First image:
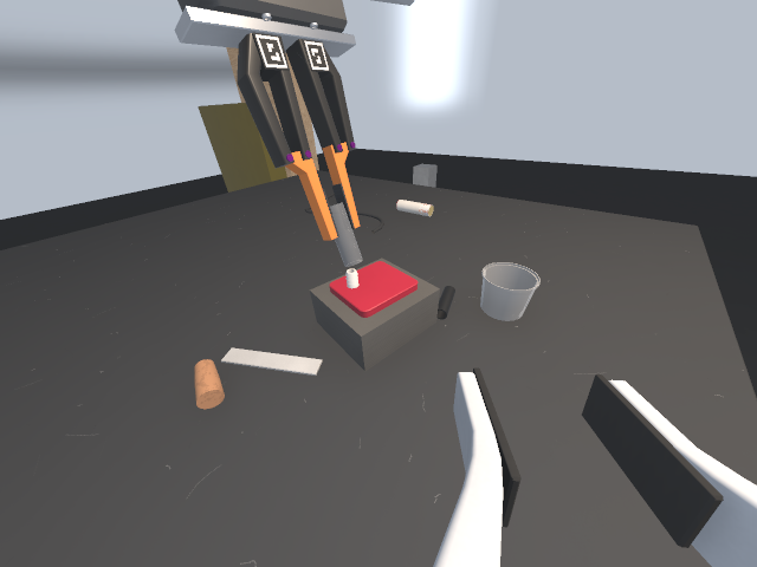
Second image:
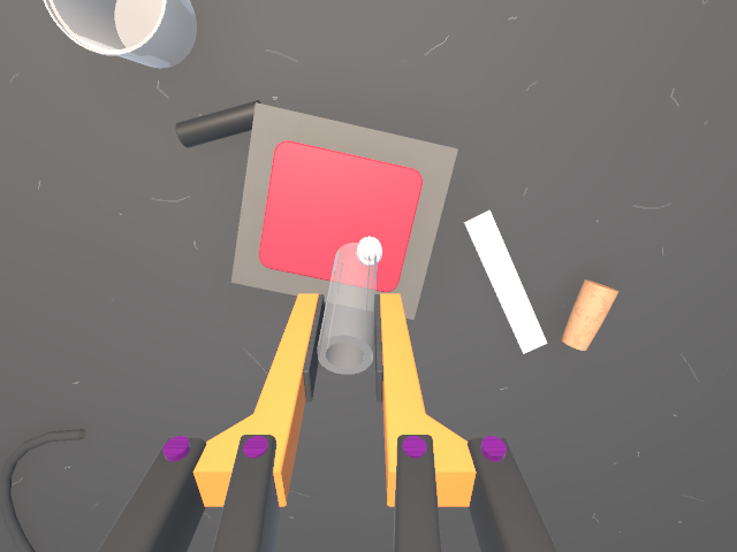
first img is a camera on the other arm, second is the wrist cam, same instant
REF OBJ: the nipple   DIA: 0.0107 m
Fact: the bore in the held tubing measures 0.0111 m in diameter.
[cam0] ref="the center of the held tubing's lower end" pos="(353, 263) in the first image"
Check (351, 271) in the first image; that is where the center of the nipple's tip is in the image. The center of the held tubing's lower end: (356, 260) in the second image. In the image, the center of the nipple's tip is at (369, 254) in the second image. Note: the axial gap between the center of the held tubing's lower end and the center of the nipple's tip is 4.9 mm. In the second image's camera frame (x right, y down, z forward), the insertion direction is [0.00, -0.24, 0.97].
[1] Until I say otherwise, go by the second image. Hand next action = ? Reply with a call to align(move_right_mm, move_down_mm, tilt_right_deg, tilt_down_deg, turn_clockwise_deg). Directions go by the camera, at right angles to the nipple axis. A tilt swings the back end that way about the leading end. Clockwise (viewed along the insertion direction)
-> align(5.2, -1.1, 2, -22, 0)
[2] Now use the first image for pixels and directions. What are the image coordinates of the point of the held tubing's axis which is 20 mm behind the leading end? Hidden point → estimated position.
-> (345, 241)
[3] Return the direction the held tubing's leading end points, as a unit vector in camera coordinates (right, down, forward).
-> [0.31, 0.90, 0.31]
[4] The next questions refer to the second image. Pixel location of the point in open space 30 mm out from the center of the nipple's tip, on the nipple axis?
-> (369, 272)
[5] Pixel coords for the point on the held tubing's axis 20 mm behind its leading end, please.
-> (352, 291)
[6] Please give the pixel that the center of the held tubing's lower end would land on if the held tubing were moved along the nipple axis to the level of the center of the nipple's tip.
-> (356, 257)
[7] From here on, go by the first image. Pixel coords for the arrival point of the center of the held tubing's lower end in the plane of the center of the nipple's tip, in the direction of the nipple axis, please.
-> (354, 268)
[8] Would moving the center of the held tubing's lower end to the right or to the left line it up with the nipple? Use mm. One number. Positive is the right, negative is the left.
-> -3
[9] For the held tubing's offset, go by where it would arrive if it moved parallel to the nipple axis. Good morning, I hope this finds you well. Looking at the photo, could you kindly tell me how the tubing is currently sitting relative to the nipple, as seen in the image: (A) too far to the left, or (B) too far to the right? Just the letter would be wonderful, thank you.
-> B
